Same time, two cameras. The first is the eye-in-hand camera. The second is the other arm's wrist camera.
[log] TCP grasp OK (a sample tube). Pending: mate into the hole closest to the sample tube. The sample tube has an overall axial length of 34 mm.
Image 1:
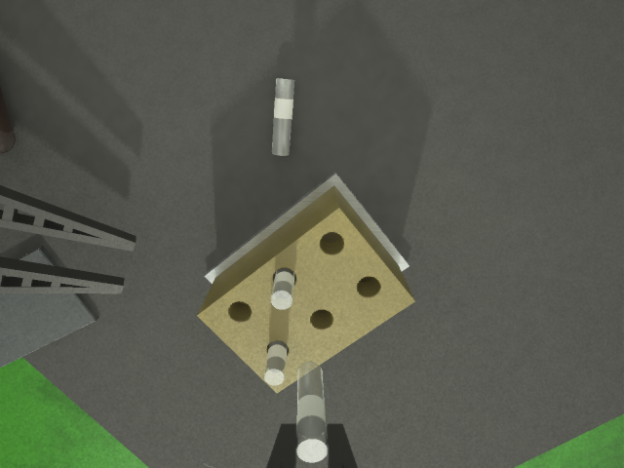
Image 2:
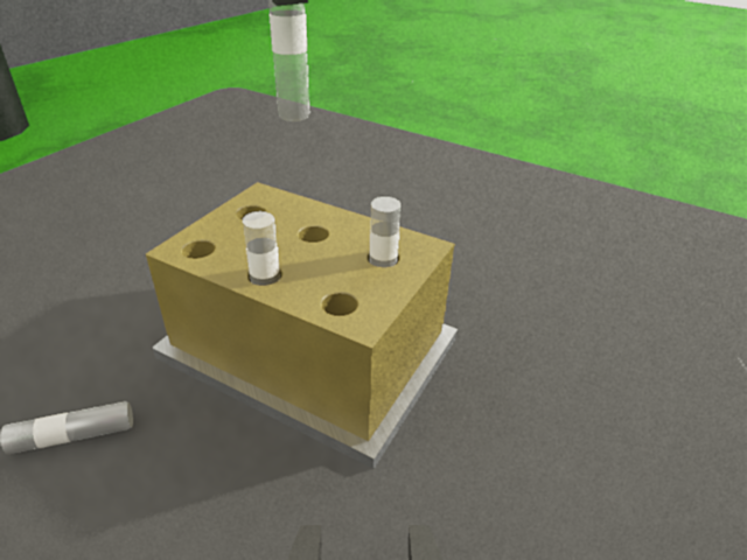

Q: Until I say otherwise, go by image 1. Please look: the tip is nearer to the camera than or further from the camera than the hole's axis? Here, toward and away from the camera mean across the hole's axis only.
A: Nearer

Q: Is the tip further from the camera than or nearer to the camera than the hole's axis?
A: Nearer
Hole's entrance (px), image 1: x=321, y=319
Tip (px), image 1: x=310, y=370
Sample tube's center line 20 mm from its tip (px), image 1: x=311, y=413
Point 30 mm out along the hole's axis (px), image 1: x=323, y=362
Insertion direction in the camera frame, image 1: [0.00, -0.34, 0.94]
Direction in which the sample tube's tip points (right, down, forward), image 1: [-0.02, -0.34, 0.94]
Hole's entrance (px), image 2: x=313, y=233
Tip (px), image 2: x=294, y=116
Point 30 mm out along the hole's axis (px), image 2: x=309, y=146
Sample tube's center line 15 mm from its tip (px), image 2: x=290, y=57
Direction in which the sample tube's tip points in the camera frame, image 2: [-0.01, 0.80, 0.59]
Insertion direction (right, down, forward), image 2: [-0.02, 0.79, 0.61]
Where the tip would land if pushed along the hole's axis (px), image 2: x=301, y=245
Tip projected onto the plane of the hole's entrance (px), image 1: x=310, y=308
